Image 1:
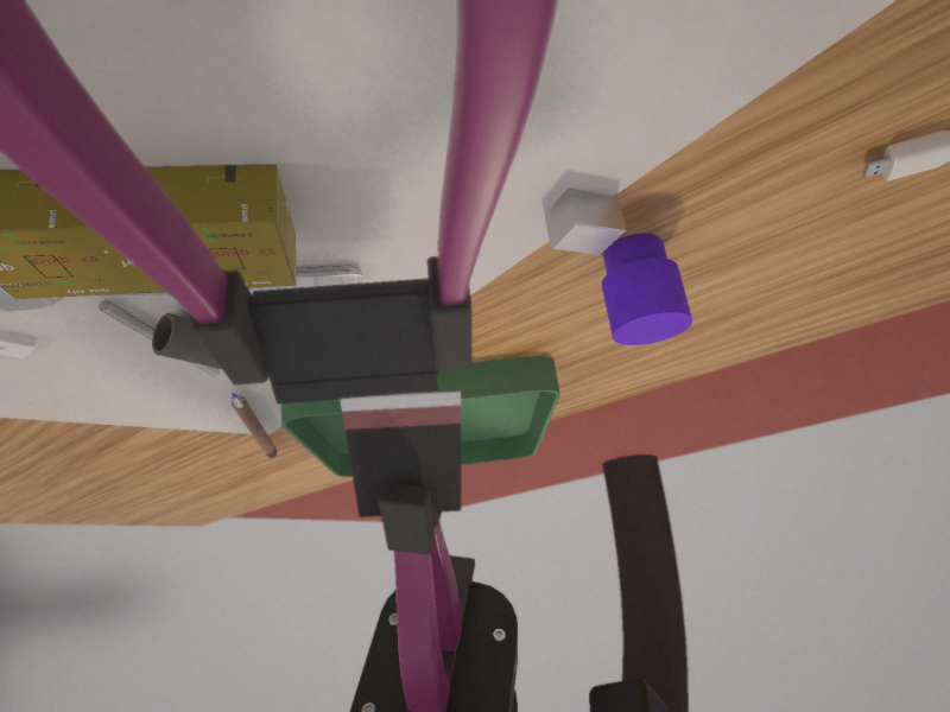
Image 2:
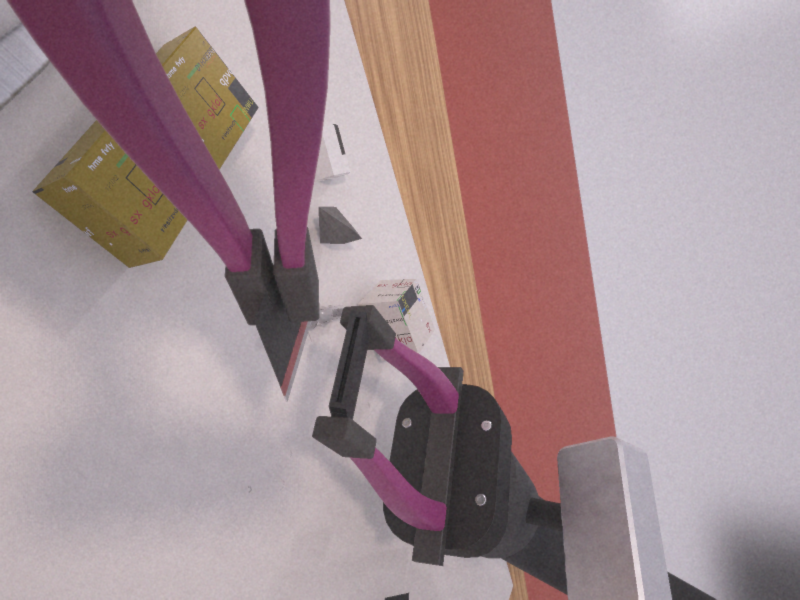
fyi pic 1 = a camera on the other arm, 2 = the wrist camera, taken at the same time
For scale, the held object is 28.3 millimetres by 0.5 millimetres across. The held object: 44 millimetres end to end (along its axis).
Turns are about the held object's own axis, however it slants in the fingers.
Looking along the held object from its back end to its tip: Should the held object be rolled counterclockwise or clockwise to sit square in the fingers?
Counterclockwise

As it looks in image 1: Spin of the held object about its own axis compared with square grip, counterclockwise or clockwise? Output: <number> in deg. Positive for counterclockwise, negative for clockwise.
15

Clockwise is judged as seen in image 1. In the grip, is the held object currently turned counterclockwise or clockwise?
Counterclockwise
